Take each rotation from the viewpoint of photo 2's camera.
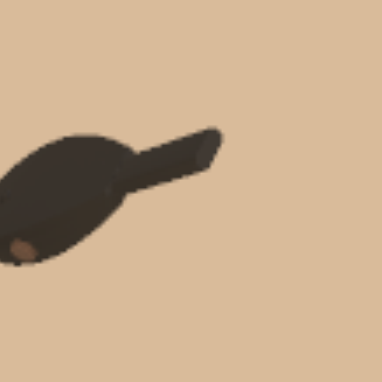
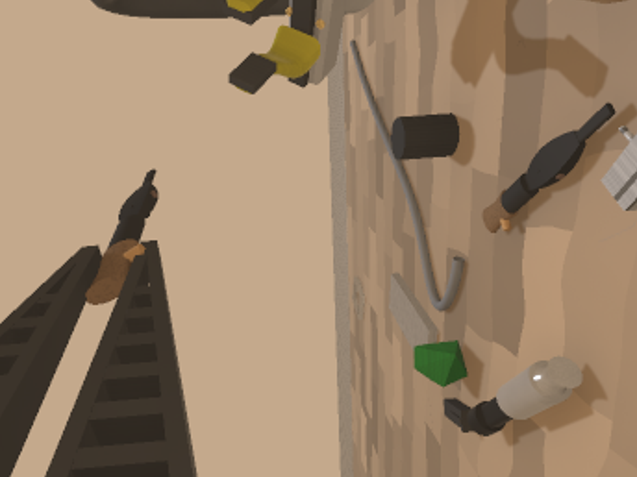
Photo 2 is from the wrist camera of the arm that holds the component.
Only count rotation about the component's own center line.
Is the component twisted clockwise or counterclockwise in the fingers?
Counterclockwise
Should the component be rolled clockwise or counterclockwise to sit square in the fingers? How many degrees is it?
Clockwise, 29 deg
